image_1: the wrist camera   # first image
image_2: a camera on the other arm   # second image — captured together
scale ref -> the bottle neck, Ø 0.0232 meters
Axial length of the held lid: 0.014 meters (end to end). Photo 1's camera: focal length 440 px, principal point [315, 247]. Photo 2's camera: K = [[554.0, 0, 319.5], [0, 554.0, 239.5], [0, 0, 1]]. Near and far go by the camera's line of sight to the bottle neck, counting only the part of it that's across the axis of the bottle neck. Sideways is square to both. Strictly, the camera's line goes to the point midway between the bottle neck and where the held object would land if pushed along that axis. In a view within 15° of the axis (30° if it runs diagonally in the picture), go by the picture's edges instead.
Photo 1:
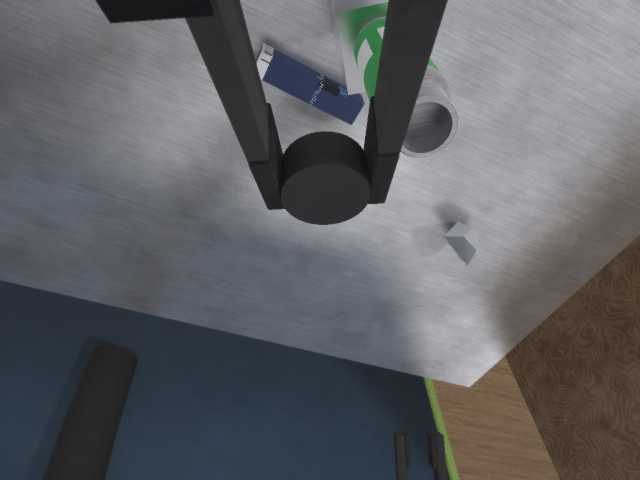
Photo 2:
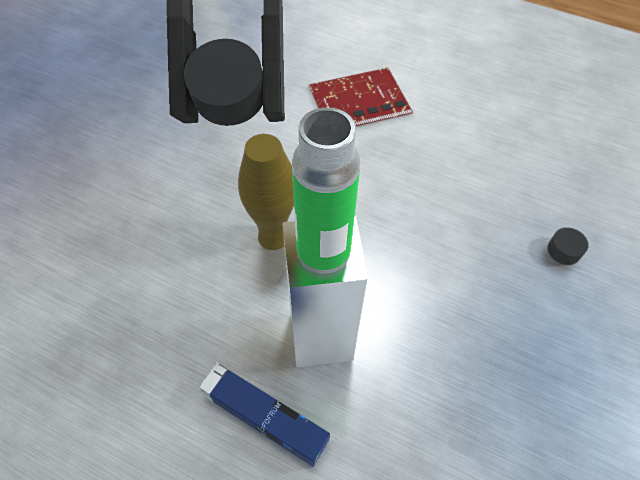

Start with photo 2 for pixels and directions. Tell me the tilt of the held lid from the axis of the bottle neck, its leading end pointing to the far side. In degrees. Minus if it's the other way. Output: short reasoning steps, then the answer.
Leading end at [229, 93]
10 mm back along its center line: [224, 78]
If it were straight, that would be at [226, 72]
The difference has a component of 4.8 px to the near side
At about 1.94 px/mm, that's 4.8 / 1.94 = 2.5 mm
Its rear end leans asin(2.5 / 10) = 14° that way, so its leading end points to the far side
Final answer: 14

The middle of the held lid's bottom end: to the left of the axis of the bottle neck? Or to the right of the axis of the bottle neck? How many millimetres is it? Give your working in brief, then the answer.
Leading end at [229, 93], bottle neck at [327, 127]
Gap along the axis ≈ 18.4 mm
Pushed straight on, it lands at [235, 128]
Its miss has a component of 91.3 px left
Scale that way ≈ 2.51 px/mm
Offset = 91.3 / 2.51 = 36.4 mm
Final answer: Left, 36.4 mm

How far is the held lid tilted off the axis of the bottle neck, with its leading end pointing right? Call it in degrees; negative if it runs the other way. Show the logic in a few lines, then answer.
Leading end at [229, 93]
10 mm back along its center line: [224, 78]
If it were straight, that would be at [226, 72]
The difference has a component of 1.3 px left
At about 2.84 px/mm, that's 1.3 / 2.84 = 0.5 mm
Its rear end leans asin(0.5 / 10) = 3° that way, so its leading end points right
Final answer: 3
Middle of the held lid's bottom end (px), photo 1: [323, 164]
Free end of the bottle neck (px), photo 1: [425, 128]
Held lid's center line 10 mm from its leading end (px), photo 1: [325, 187]
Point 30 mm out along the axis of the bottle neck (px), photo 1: [448, 172]
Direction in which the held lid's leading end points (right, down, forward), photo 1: [-0.03, -0.81, 0.58]
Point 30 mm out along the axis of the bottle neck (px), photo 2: [328, 67]
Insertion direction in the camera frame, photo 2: [-0.01, 0.53, 0.85]
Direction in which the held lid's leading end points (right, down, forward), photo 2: [0.02, 0.30, 0.95]
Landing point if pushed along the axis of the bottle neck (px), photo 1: [320, 138]
